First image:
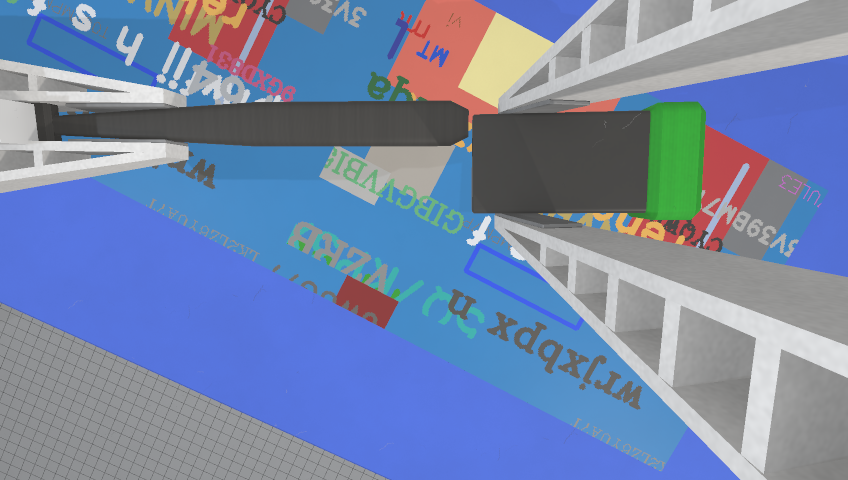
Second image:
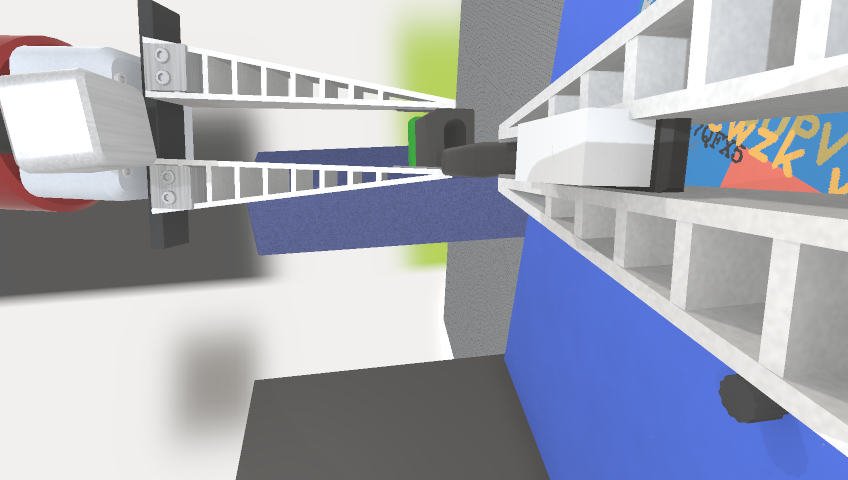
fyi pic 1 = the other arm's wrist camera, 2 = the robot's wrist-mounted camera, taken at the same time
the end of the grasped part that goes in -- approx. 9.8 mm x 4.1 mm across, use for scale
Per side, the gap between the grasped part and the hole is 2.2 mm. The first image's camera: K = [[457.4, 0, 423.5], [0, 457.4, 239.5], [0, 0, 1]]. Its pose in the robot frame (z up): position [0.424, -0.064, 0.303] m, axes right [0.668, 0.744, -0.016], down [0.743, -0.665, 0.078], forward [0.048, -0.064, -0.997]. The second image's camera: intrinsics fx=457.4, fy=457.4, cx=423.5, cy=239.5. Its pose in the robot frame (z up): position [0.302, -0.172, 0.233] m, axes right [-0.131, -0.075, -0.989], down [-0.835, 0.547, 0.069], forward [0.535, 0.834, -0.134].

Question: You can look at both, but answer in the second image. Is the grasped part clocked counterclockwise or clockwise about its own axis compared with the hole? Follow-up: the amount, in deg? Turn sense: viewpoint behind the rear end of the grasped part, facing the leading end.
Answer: 3° clockwise
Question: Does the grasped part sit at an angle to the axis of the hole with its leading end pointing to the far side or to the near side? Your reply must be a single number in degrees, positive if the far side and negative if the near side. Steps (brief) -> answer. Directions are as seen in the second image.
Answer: Leading end at (444, 162)
50 mm back along its center line: (487, 159)
If it were straight, that would be at (494, 157)
The difference has a component of 6.7 px to the near side
At about 3.55 px/mm, that's 6.7 / 3.55 = 1.9 mm
Its rear end leans asin(1.9 / 50) = 2° that way, so its leading end points to the far side
Final answer: 2
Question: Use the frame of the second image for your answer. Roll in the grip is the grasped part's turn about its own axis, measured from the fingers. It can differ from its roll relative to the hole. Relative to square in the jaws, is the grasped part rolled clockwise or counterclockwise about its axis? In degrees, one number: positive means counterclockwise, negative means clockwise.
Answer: -3
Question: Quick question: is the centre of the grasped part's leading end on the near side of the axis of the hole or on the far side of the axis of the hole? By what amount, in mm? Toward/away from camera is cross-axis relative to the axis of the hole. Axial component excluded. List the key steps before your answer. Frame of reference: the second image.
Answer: The second image: leading end at (444, 162), hole at (455, 137)
The first image: leading end at (468, 123), hole at (472, 166)
Let g be the gap along the axis, d the offset away from the second image's camera, and s the offset downward in the second image
s ≈ 8.2 mm
In the second image it looks -5.9 mm out along the axis: 0.29 g + 0.95 d - 0.08 s = -5.9
In the first image it looks 0.8 mm out along the axis: 1.0 g + 0.01 d = 0.8
Solving: g = 0.9 mm, d = -5.8 mm
Final answer: 5.8 mm to the near side
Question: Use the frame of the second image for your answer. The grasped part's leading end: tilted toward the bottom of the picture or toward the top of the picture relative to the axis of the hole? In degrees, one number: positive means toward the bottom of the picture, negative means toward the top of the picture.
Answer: 0
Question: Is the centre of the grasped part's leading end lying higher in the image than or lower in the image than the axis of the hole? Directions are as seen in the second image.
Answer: lower
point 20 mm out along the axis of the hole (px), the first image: (386, 167)
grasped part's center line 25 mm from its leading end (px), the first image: (355, 123)
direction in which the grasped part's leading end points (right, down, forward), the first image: [1.00, 0.01, -0.06]
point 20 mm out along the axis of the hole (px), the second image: (472, 133)
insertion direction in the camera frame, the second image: [-0.22, -0.14, 0.97]
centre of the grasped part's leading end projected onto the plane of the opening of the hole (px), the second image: (444, 162)
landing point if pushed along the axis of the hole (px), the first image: (472, 123)
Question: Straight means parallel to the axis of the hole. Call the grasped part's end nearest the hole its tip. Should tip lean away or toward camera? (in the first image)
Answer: toward
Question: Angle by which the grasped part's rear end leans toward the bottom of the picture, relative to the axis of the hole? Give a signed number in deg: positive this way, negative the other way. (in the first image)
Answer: -1
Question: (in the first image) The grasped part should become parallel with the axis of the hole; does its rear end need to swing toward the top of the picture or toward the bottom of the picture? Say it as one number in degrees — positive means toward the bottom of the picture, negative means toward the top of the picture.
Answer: 1
